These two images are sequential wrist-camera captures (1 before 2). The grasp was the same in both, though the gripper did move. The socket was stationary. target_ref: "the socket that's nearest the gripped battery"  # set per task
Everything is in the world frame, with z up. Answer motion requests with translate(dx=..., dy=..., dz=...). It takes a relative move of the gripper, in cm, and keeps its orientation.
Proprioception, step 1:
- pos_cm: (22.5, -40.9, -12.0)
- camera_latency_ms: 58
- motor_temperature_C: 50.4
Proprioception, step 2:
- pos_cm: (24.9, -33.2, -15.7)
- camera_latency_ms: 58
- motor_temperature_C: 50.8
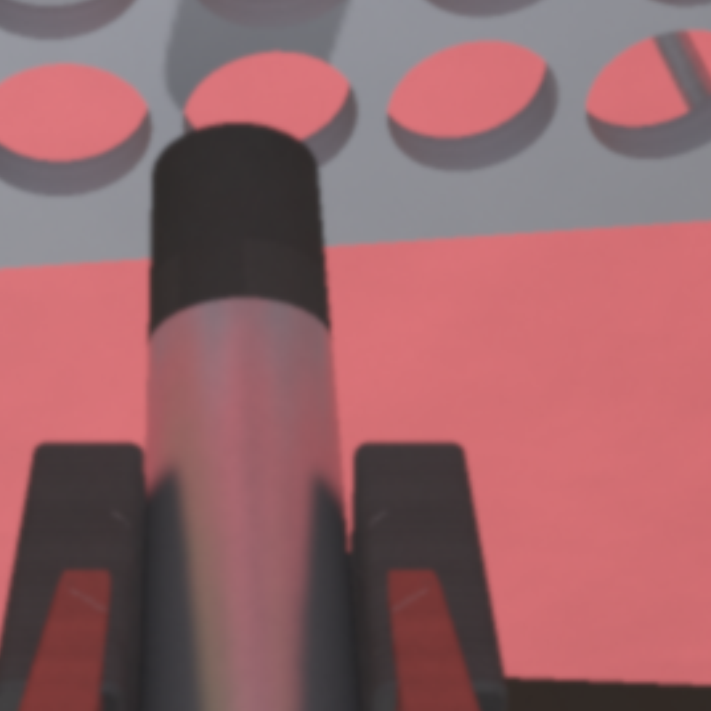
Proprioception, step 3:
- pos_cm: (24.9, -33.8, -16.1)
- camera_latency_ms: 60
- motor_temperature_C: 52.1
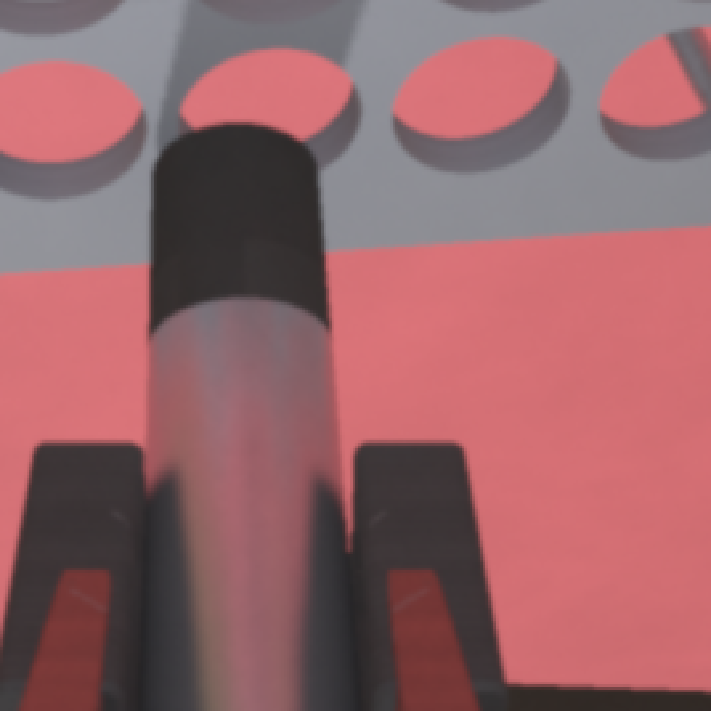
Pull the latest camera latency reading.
60 ms
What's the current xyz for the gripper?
(24.9, -33.8, -16.1)
